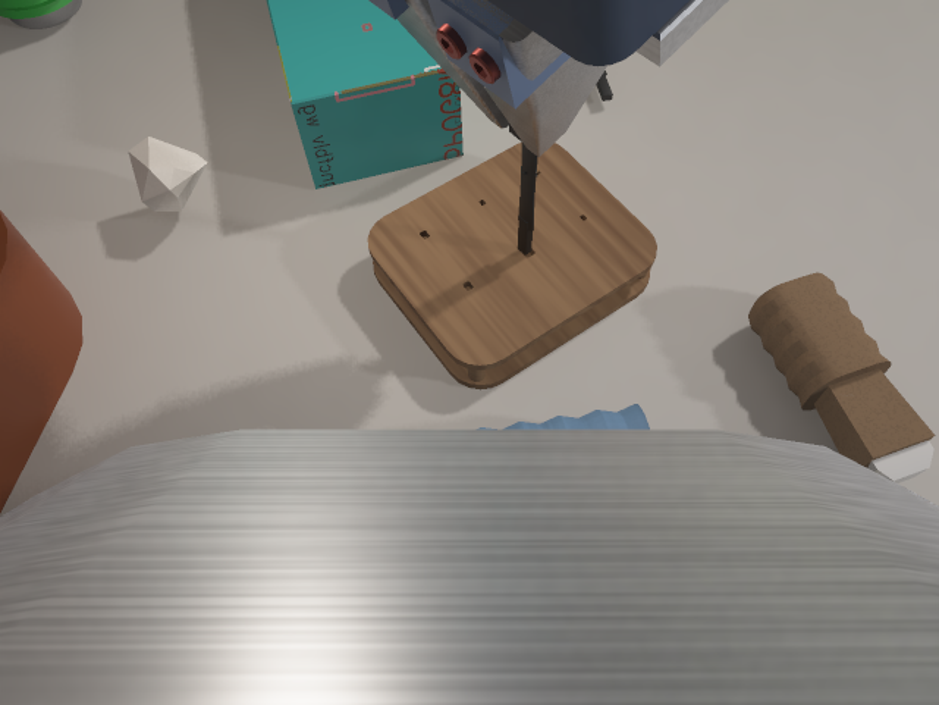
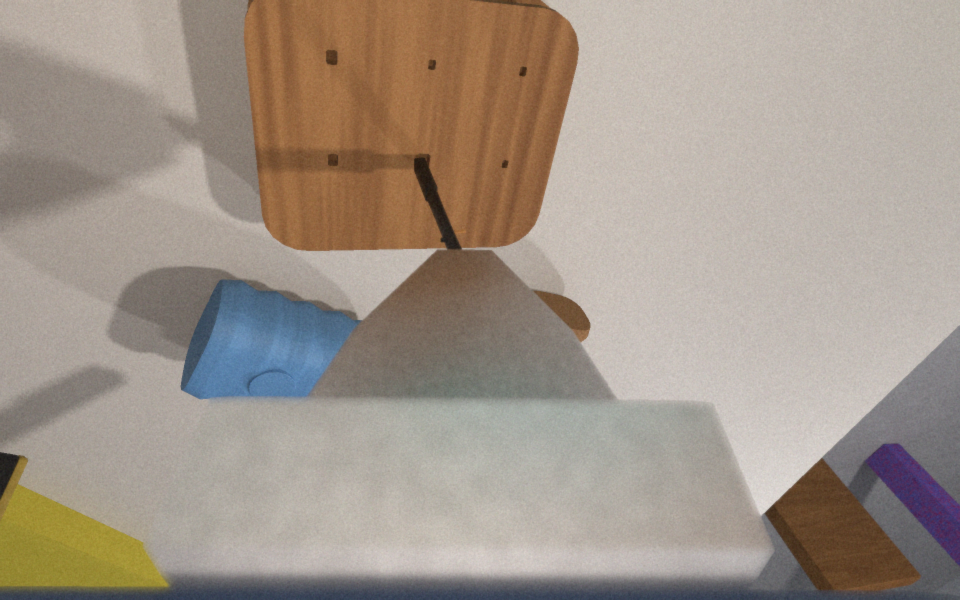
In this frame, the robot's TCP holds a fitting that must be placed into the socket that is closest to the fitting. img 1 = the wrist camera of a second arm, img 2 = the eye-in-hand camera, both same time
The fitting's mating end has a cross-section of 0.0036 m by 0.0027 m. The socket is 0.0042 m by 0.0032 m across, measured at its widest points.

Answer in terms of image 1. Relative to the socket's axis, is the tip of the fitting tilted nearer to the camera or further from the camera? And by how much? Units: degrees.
nearer, 1°

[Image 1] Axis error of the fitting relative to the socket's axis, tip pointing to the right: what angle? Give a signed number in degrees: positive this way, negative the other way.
0

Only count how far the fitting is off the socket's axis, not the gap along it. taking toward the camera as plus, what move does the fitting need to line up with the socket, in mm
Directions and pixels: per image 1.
-0.6 mm

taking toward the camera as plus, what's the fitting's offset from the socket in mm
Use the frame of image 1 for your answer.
+0.6 mm

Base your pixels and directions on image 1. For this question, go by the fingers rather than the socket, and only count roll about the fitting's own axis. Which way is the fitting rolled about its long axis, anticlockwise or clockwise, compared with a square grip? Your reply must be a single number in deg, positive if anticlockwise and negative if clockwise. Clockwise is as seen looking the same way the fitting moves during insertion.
-3

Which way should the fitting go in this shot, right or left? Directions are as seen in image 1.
It should go right.

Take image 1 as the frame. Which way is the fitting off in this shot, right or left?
It's off to the left.
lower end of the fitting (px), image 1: (524, 249)
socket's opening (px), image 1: (527, 251)
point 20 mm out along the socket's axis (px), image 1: (529, 205)
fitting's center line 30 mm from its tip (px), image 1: (528, 176)
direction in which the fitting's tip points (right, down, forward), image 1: [0.03, 0.50, 0.86]
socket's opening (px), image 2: (422, 162)
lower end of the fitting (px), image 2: (419, 164)
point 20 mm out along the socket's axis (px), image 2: (439, 204)
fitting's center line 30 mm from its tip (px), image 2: (447, 232)
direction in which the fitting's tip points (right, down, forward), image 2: [-0.25, -0.63, 0.74]
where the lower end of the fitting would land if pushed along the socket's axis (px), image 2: (418, 162)
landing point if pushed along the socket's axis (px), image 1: (524, 252)
